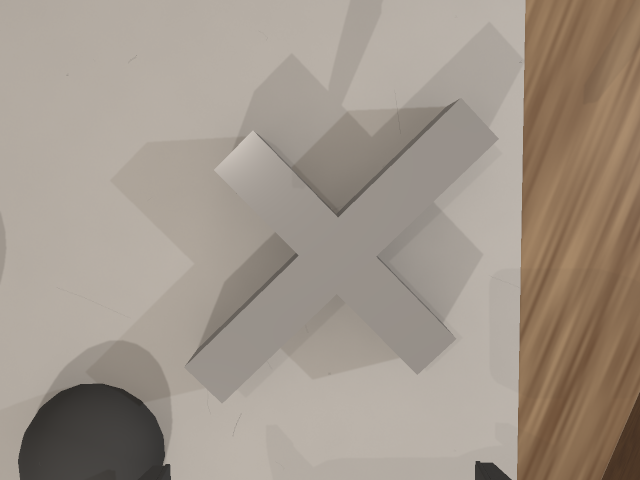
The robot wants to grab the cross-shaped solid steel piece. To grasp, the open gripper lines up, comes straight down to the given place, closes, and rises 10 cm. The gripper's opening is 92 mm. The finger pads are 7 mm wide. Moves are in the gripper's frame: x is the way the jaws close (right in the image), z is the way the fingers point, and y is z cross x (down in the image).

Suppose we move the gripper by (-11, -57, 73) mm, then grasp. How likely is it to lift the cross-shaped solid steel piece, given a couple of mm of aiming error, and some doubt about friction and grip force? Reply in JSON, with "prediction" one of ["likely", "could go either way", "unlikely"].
{"prediction": "likely"}

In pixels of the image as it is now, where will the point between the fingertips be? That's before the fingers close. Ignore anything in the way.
(294, 254)
